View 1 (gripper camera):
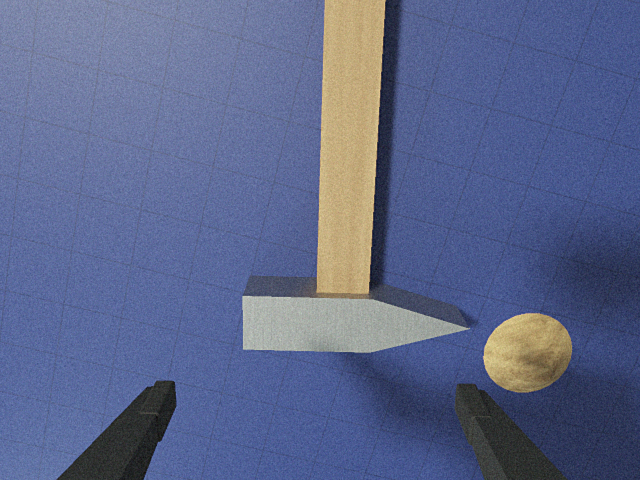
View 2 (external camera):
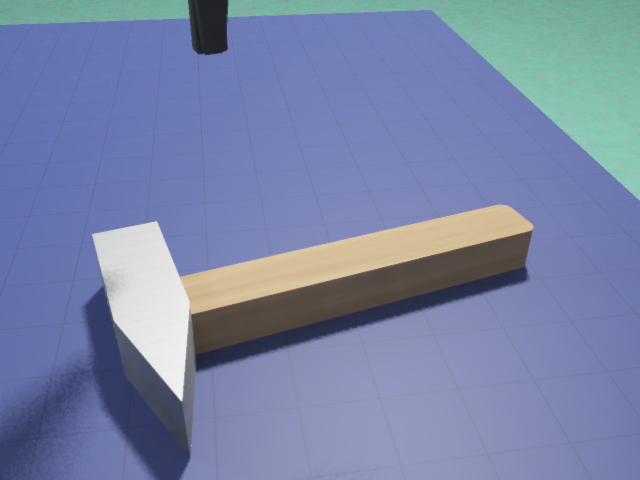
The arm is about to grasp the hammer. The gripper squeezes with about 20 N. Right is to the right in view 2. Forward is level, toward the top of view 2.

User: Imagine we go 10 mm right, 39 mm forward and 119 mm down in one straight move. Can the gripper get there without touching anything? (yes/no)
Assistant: no
